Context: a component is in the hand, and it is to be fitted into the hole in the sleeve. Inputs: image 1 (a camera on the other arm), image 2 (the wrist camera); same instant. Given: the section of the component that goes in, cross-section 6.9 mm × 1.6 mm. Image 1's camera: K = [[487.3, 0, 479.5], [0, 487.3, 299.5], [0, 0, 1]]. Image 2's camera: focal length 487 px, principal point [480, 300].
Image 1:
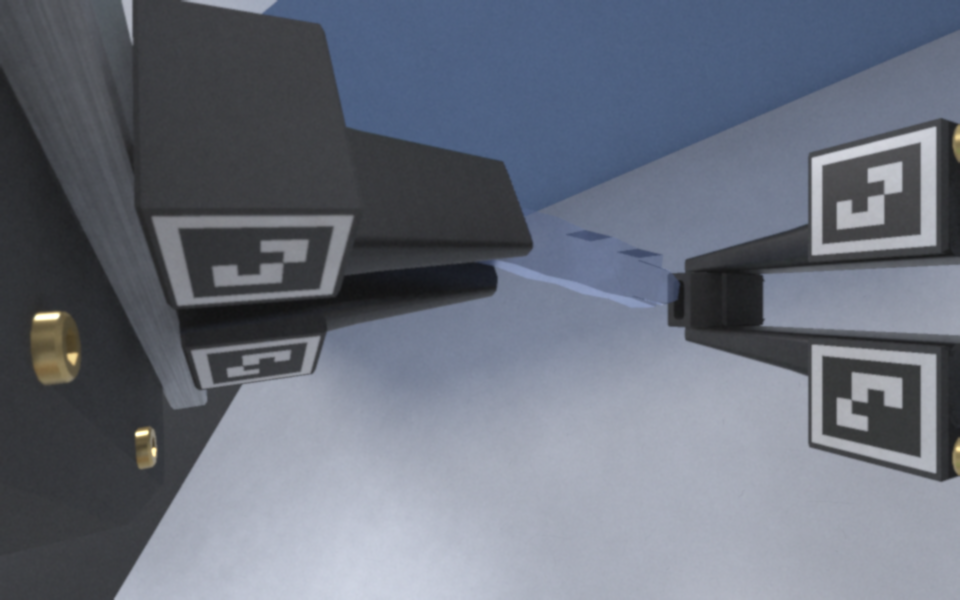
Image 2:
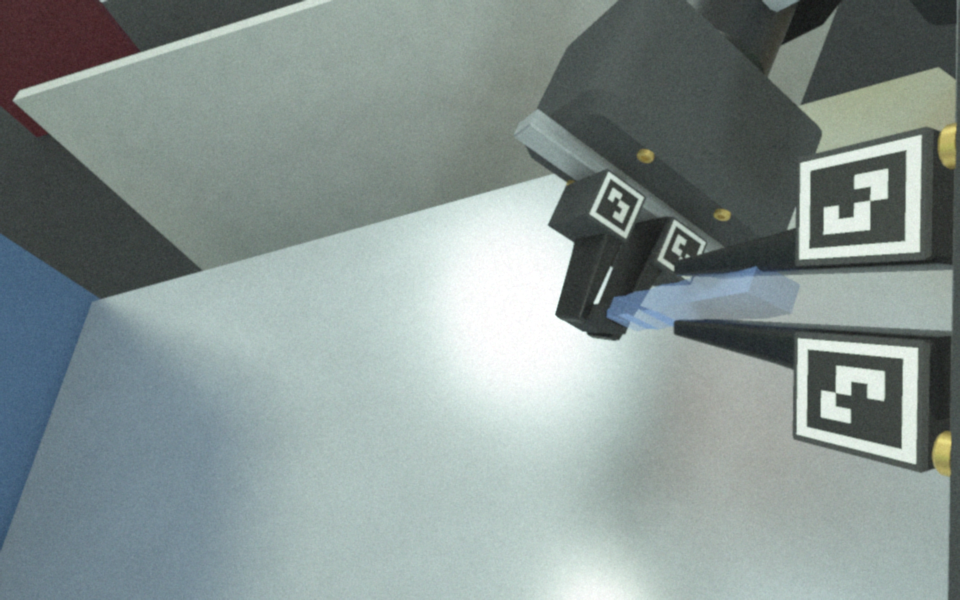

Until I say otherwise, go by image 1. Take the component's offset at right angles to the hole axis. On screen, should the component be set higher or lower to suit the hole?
lower

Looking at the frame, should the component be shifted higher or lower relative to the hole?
Lower

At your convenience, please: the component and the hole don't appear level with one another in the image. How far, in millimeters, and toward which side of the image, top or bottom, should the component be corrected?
Toward the bottom, 1.7 mm

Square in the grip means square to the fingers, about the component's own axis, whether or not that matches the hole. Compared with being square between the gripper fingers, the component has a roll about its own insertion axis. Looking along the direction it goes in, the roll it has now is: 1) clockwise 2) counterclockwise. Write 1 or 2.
1

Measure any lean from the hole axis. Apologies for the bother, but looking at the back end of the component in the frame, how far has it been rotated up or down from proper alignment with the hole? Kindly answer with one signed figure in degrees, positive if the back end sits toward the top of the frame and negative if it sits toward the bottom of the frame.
+12.3°

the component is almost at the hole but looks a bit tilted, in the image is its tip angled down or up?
its tip is angled down.
